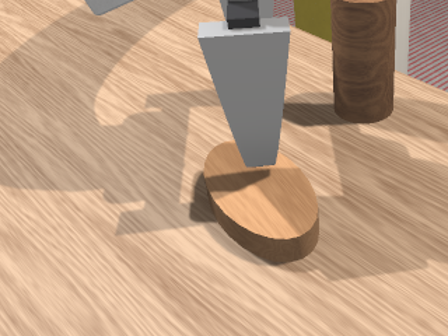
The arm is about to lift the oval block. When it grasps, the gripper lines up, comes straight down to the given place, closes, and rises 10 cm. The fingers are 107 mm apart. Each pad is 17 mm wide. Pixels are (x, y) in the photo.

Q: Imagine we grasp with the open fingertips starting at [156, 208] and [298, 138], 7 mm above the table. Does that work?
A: Yes.
